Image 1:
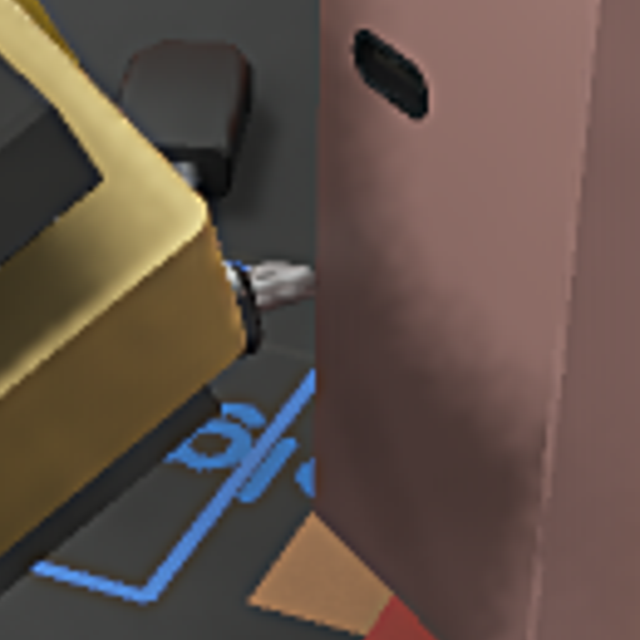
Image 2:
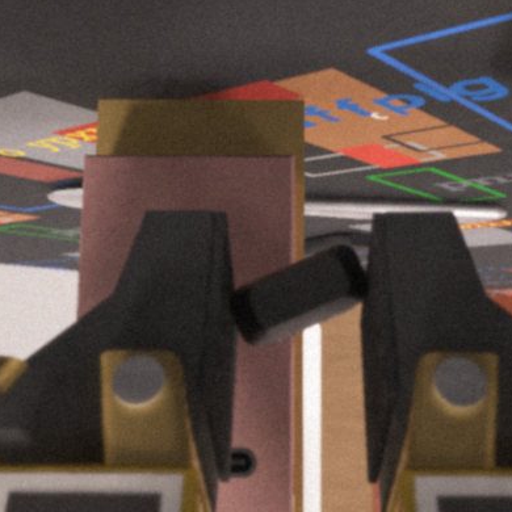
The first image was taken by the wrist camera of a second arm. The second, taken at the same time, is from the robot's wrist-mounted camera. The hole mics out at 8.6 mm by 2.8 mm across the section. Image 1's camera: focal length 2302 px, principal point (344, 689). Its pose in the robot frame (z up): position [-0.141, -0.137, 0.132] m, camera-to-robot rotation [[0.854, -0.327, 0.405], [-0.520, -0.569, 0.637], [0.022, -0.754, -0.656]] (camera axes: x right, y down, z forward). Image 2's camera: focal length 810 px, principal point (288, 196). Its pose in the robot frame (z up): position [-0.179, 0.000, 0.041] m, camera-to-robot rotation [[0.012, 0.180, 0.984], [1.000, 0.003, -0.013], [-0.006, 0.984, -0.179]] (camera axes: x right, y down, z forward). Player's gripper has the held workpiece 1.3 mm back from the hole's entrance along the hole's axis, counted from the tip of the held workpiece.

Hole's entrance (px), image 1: (390, 74)
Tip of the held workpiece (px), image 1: (294, 279)
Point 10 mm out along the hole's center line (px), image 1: (267, 106)
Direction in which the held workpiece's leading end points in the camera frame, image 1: [0.85, -0.33, 0.40]
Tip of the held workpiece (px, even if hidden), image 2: (299, 307)
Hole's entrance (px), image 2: (222, 462)
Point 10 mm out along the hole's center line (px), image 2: (214, 473)
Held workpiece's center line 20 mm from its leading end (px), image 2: (299, 299)
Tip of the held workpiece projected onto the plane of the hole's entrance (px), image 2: (299, 307)
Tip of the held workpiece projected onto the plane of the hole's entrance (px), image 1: (307, 275)

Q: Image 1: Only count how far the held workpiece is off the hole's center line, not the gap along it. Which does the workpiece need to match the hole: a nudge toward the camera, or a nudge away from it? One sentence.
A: It needs a nudge toward the camera.

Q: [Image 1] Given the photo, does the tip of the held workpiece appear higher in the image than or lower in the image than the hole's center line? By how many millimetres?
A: 12.6 mm lower

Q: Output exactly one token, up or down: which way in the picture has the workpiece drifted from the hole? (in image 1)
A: down

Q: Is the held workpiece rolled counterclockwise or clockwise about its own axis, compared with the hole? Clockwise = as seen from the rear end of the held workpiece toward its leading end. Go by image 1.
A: Counterclockwise

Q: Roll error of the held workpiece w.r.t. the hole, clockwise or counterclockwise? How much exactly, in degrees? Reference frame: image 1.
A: 23.9° counterclockwise

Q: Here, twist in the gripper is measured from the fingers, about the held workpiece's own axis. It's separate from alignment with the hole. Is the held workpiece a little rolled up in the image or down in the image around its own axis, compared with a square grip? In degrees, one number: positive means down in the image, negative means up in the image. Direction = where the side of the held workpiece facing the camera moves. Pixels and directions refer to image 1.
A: -23.9

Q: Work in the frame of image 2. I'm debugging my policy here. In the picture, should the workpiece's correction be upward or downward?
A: Downward
